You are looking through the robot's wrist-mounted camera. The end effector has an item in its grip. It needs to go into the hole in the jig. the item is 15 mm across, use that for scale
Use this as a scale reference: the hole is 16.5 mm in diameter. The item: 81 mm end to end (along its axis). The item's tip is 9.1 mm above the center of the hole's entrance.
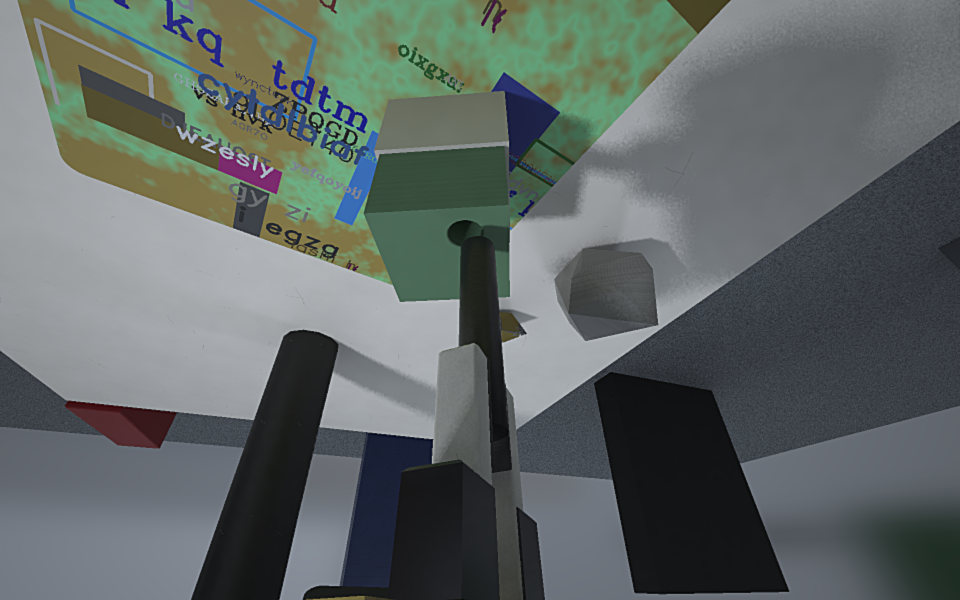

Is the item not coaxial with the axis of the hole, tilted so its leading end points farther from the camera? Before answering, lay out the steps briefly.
Leading end at (477, 249)
50 mm back along its center line: (480, 344)
If it were straight, that would be at (477, 351)
The difference has a component of 7.0 px closer to the camera
At about 1.4 px/mm, that's 7.0 / 1.4 = 5.0 mm
Its back end leans asin(5.0 / 50) = 6° that way, so its leading end points farther from the camera
Final answer: yes

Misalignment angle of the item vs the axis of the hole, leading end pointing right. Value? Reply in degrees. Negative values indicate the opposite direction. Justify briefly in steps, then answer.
Leading end at (477, 249)
50 mm back along its center line: (480, 344)
If it were straight, that would be at (477, 351)
The difference has a component of 2.5 px right
At about 2.85 px/mm, that's 2.5 / 2.85 = 0.9 mm
Its back end leans asin(0.9 / 50) = 1° that way, so its leading end points left
Final answer: -1
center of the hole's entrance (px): (465, 234)
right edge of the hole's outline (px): (484, 235)
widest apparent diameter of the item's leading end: 34 px
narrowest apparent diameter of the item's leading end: 26 px
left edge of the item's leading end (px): (460, 249)
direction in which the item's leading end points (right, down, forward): [-0.02, -0.74, 0.67]
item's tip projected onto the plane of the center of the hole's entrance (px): (477, 234)
